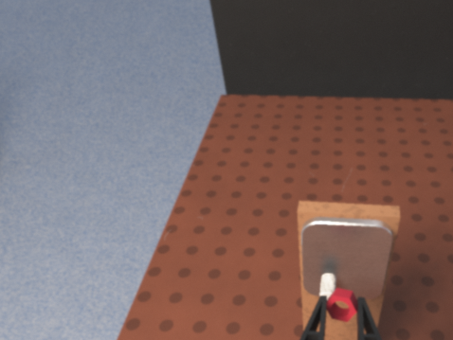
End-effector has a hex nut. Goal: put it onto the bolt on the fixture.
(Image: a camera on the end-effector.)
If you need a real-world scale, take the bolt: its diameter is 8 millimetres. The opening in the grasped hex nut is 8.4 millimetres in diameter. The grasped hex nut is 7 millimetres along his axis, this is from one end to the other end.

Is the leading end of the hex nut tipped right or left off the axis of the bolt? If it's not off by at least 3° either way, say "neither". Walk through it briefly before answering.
Leading end at (343, 300)
10 mm back along its center line: (338, 313)
If it were straight, that would be at (343, 319)
The difference has a component of 4.7 px left
At about 2.26 px/mm, that's 4.7 / 2.26 = 2.1 mm
Its rear end leans asin(2.1 / 10) = 12° that way, so its leading end points right
=> right
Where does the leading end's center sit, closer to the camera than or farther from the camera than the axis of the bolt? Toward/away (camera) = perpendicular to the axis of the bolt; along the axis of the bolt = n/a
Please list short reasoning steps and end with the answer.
Leading end at (343, 300), bolt at (327, 297)
Gap along the axis ≈ 11.4 mm
Pushed straight on, it lands at (344, 281)
Its miss has a component of 17.2 px closer to the camera
Scale that way ≈ 1.2 px/mm
Offset = 17.2 / 1.2 = 14.3 mm
=> closer
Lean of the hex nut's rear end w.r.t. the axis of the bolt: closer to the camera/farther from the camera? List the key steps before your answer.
Leading end at (343, 300)
10 mm back along its center line: (338, 313)
If it were straight, that would be at (343, 319)
The difference has a component of 4.3 px closer to the camera
At about 1.23 px/mm, that's 4.3 / 1.23 = 3.5 mm
Its rear end leans asin(3.5 / 10) = 20° that way, so its leading end points farther from the camera
=> closer
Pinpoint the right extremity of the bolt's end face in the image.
(334, 297)
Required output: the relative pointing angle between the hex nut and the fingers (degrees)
13
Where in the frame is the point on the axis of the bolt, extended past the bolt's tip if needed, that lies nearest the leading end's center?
(325, 316)
